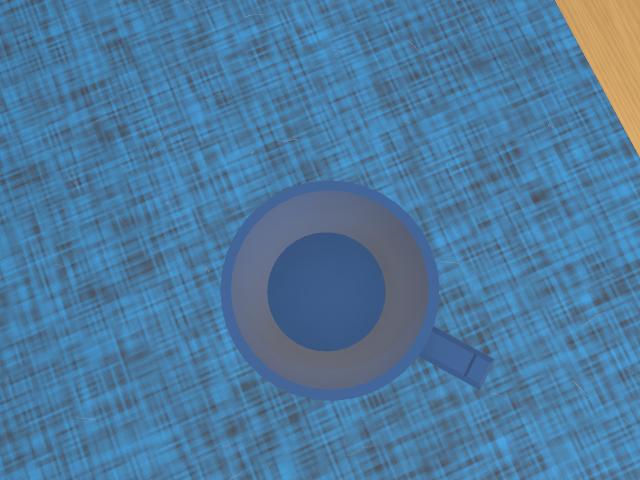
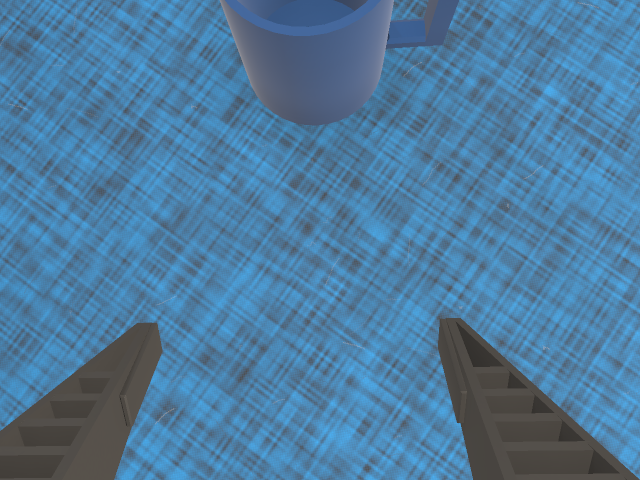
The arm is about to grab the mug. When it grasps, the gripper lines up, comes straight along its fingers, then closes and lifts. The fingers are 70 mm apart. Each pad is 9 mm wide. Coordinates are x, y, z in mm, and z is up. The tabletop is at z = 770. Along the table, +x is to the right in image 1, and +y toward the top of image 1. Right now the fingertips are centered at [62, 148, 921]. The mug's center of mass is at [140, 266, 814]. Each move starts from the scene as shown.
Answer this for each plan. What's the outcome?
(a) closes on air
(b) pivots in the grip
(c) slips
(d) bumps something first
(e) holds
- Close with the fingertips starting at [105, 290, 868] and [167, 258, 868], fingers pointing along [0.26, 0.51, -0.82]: d
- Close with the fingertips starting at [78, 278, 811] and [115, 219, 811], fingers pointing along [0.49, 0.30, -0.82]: a
